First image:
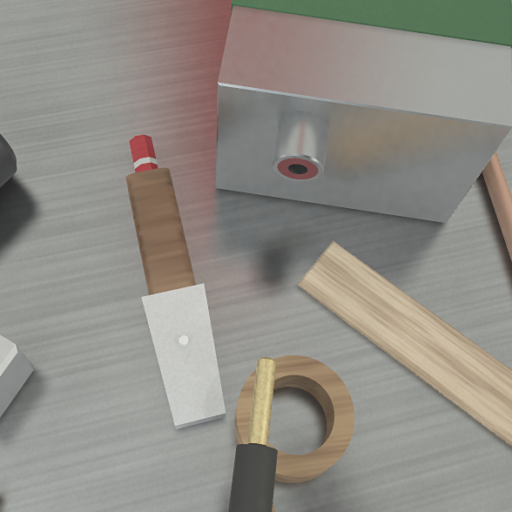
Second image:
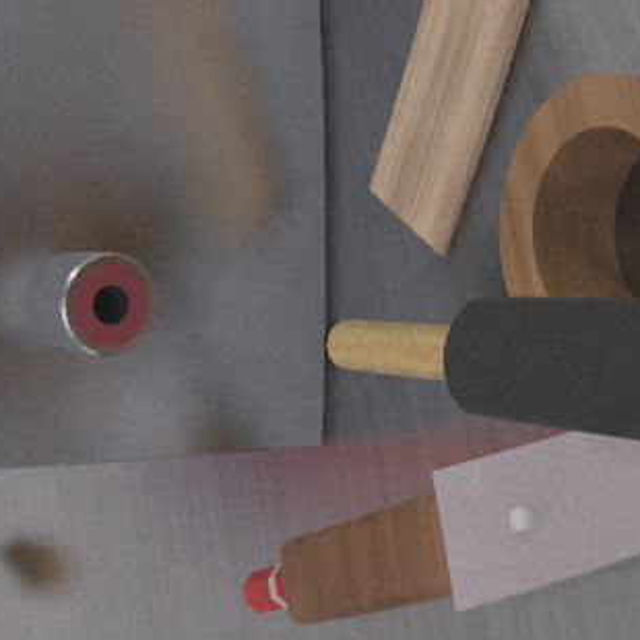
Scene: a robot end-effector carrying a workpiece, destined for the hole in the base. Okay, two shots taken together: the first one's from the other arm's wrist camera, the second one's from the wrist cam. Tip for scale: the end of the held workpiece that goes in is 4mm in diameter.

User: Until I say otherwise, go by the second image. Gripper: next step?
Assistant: Move the workpiece 1.1 mm toward the top of the picture and 1.0 mm to the near side. Then push it straight in.
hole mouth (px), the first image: (297, 169)
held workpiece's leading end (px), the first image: (267, 359)
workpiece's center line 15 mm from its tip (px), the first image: (258, 432)
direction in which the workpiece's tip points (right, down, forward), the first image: [0.12, -0.87, 0.48]
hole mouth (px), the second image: (111, 305)
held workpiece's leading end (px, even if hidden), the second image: (343, 343)
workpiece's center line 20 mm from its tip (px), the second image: (507, 358)
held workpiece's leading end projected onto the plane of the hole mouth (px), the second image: (117, 315)
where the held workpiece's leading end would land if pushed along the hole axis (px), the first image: (292, 169)

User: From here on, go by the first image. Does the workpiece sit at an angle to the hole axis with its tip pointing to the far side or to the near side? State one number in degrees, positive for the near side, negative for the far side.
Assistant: -1

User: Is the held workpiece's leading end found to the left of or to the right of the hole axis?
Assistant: left

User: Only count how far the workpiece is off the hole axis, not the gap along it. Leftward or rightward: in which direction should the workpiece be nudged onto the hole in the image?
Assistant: Rightward

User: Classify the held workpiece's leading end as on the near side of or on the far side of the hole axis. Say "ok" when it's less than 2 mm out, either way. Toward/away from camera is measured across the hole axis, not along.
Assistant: ok
